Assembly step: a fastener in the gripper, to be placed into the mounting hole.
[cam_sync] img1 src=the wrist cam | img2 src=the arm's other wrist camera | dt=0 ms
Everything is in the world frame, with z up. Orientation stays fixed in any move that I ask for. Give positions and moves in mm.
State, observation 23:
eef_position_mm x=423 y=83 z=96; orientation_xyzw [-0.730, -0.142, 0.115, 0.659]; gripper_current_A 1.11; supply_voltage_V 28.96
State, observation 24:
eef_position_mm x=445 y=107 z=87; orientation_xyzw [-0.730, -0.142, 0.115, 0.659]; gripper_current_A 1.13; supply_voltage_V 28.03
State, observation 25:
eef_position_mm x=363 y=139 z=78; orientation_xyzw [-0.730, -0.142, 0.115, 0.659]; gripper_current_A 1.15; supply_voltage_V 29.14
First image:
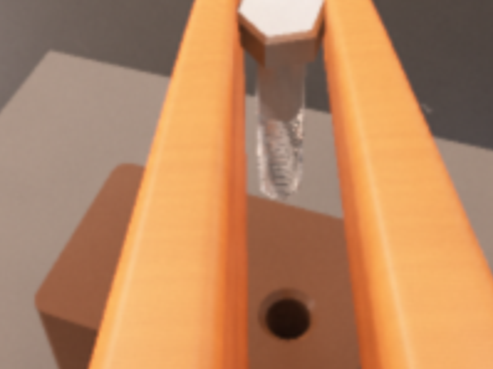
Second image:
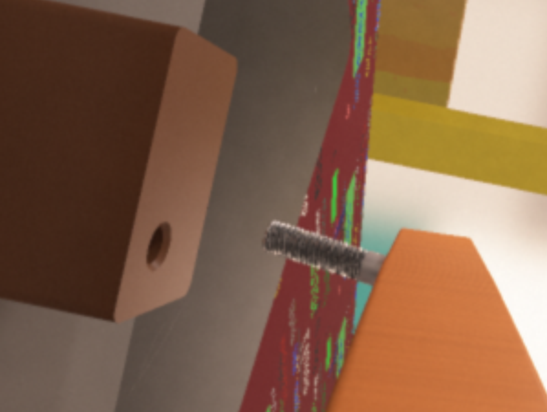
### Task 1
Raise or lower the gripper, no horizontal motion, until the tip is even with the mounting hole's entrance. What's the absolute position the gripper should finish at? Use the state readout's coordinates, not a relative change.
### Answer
x=363 y=139 z=63
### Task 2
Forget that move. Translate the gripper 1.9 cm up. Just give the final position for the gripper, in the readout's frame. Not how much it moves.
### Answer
x=363 y=139 z=97
